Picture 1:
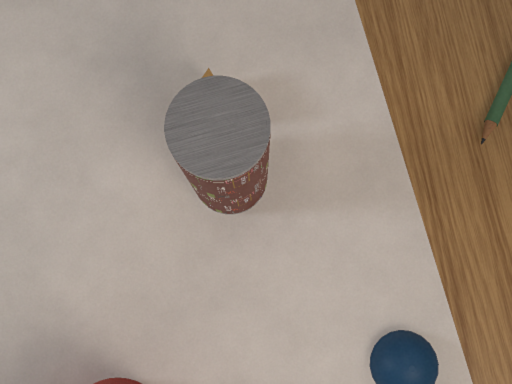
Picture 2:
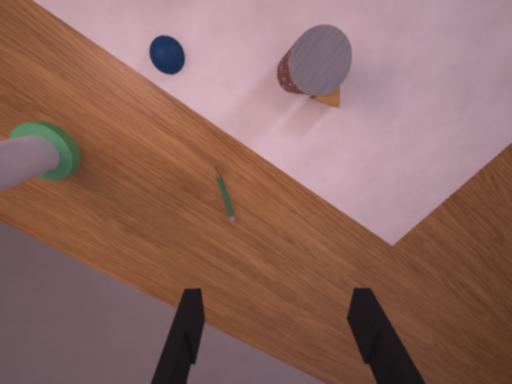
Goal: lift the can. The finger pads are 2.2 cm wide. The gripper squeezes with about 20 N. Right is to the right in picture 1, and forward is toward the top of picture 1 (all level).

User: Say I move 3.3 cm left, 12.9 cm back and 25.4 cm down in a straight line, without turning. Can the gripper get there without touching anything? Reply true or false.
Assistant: true
